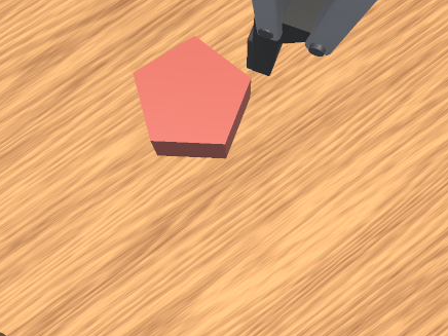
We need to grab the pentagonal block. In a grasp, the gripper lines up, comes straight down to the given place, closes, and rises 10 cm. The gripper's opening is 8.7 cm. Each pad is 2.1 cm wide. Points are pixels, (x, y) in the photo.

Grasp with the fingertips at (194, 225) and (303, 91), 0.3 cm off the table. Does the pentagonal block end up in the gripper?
No
